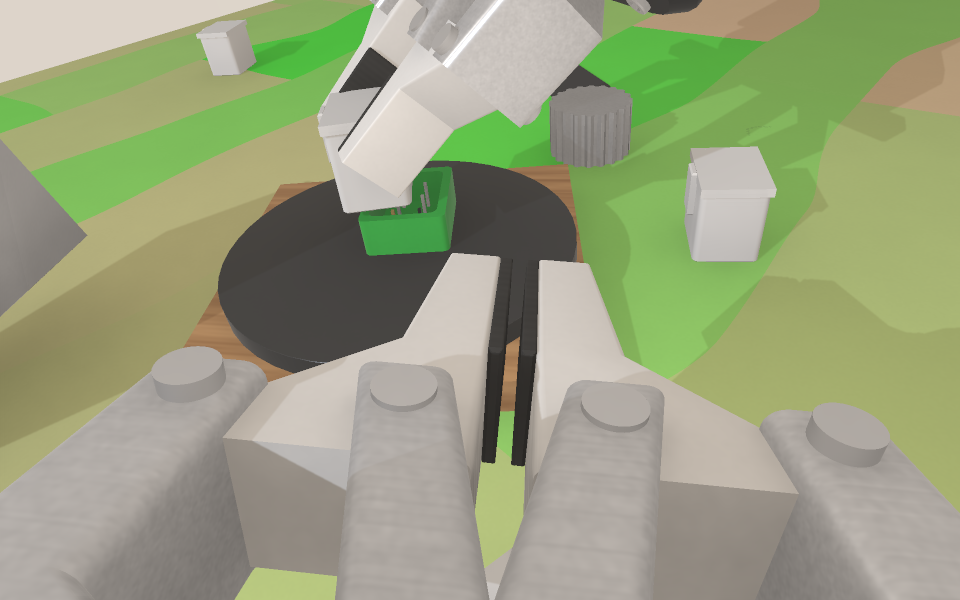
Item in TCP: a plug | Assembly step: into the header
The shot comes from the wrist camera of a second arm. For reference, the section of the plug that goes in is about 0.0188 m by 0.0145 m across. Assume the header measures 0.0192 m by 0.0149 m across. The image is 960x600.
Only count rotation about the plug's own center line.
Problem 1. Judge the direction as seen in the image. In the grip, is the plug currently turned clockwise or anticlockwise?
Clockwise
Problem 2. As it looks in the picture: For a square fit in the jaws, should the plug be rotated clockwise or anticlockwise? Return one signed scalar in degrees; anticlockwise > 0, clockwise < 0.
14
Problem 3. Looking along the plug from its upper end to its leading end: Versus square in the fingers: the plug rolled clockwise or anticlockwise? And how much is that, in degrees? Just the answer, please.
Clockwise, 14°
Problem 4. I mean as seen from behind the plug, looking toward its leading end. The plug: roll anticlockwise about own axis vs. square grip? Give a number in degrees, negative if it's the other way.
-14
